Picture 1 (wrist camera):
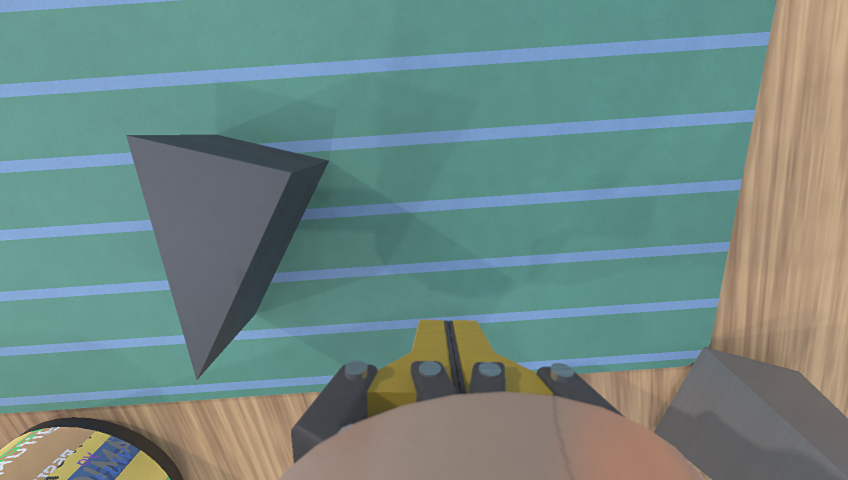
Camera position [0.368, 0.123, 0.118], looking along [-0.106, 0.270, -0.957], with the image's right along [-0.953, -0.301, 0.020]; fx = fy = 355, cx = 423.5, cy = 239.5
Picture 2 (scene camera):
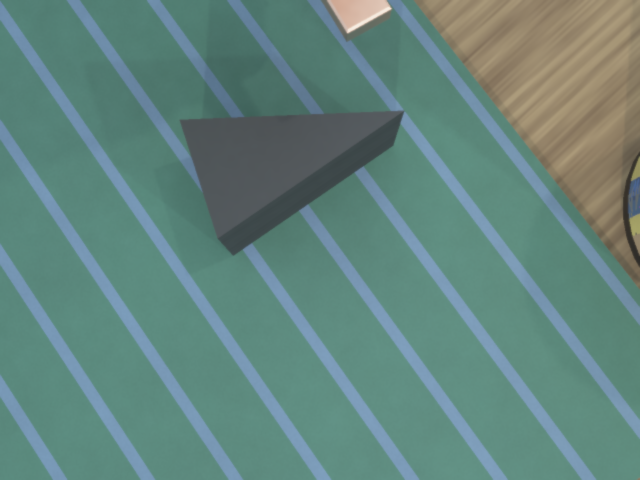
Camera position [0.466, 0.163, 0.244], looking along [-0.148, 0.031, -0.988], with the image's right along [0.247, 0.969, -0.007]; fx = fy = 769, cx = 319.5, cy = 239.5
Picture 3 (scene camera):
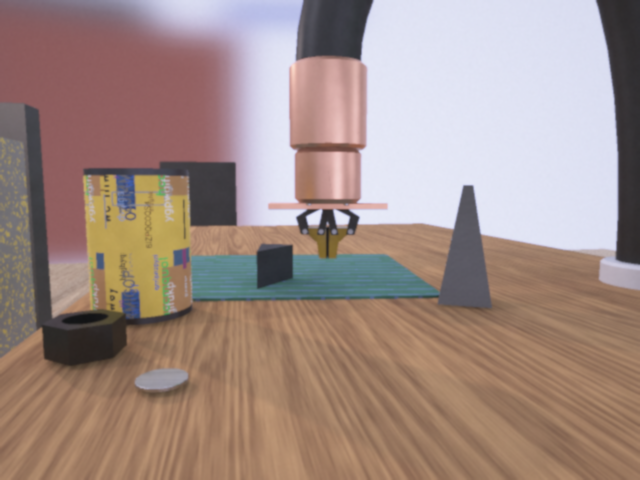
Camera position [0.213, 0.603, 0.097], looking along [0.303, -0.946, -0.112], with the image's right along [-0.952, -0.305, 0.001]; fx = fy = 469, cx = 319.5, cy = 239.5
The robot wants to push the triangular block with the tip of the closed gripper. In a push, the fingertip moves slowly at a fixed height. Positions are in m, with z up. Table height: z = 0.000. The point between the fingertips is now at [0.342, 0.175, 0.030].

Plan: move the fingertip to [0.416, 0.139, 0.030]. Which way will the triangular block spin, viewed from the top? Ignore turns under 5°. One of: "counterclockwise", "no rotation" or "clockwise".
counterclockwise

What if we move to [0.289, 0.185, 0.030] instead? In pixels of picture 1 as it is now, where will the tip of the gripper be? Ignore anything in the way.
[603, 414]

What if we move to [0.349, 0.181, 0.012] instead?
[418, 325]

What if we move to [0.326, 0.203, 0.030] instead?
[468, 434]

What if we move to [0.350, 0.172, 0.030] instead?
[423, 327]

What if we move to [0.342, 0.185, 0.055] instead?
[442, 445]

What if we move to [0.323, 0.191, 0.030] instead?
[491, 404]
